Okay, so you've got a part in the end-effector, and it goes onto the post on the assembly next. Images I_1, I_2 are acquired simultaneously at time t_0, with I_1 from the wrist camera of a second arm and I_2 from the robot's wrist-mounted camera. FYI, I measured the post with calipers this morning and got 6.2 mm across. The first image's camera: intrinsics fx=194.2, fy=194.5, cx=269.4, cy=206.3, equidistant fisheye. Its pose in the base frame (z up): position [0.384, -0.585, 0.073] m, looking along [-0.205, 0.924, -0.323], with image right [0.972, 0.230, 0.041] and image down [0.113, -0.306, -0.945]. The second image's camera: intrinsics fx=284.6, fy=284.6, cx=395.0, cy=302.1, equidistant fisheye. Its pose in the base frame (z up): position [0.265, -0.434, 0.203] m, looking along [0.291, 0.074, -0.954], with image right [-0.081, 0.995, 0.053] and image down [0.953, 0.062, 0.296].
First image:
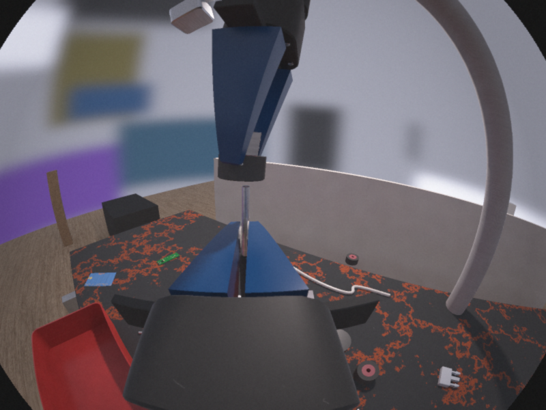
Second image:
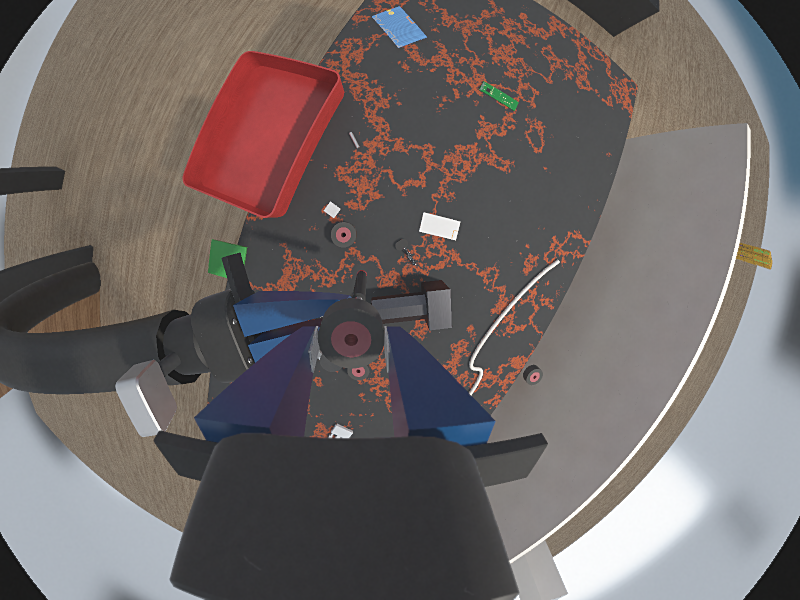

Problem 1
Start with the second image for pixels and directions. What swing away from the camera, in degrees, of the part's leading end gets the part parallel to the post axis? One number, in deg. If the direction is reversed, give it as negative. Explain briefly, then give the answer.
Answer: If it were straight, the part would be seen about 22° from end-on
It's seen about 24° from end-on
Its back end leans 24 - 22 = 2° farther from the camera, so its leading end points closer to the camera
Final answer: 2
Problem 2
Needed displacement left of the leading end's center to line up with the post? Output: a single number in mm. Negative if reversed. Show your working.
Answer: Leading end at (352,326), post at (355,328)
Gap along the axis ≈ 6.2 mm
Pushed straight on, it lands at (352,322)
Its miss has a component of 3.3 px left
Scale that way ≈ 1.61 px/mm
Offset = 3.3 / 1.61 = 2.0 mm
Final answer: -2.0
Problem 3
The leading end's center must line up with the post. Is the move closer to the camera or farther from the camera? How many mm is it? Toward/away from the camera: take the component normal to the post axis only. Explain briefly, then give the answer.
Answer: The second image: leading end at (352,326), post at (355,328)
The first image: leading end at (241,178), post at (245,185)
Let g be the gap along the axis, d the offset away from the second image's camera, and s the offset to the right in the second image
s ≈ -2.1 mm
In the second image it looks -0.7 mm out along the axis: 0.38 g + 0.92 d + 0.01 s = -0.7
In the first image it looks 6.0 mm out along the axis: 0.98 g - 0.08 d + 0.17 s = 6.0
Solving: g = 6.2 mm, d = -3.3 mm
Final answer: Farther, 3.3 mm
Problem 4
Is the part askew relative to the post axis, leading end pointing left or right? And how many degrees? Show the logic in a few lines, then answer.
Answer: Leading end at (352,326)
10 mm back along its center line: (351,333)
If it were straight, that would be at (351,333)
The difference has a component of 0.5 px right
At about 1.76 px/mm, that's 0.5 / 1.76 = 0.3 mm
Its back end leans asin(0.3 / 10) = 2° that way, so its leading end points left
Final answer: Left, 2 deg
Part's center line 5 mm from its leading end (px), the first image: (241,171)
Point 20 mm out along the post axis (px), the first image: (246,160)
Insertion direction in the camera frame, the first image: [-0.05, 0.96, 0.29]
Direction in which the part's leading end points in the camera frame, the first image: [-0.08, 0.96, 0.27]
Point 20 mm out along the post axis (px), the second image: (353,341)
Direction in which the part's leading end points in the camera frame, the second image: [-0.11, -0.33, 0.94]
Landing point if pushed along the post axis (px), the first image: (241,185)
